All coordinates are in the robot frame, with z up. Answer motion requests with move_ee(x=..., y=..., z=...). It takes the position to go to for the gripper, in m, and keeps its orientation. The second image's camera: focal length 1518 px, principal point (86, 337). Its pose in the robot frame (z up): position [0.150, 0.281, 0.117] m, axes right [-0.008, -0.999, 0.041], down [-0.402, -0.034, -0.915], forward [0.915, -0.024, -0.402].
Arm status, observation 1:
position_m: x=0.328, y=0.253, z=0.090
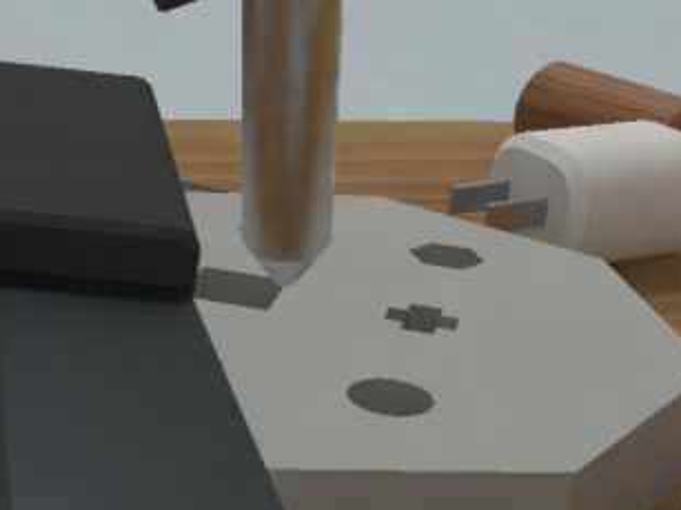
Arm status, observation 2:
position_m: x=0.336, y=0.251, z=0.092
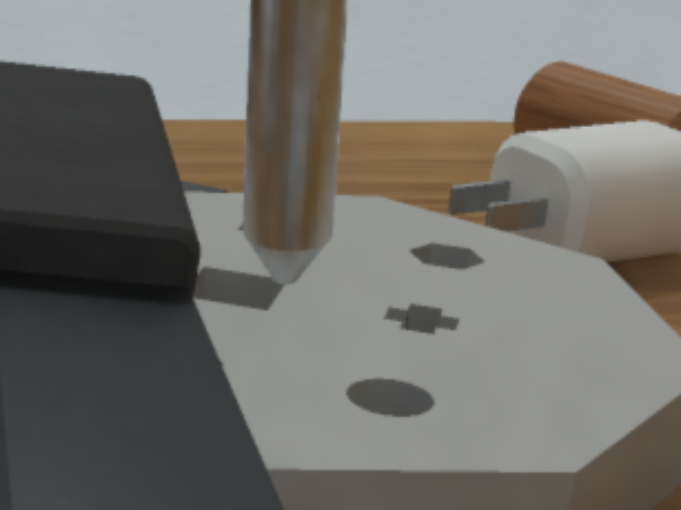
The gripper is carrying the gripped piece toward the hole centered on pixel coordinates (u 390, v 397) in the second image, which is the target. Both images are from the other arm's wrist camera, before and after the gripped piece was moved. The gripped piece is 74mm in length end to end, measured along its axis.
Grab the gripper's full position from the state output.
x=0.336, y=0.251, z=0.092
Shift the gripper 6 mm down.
move_ee(x=0.336, y=0.251, z=0.086)
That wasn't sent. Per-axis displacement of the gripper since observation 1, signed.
x=0.008, y=-0.002, z=0.002
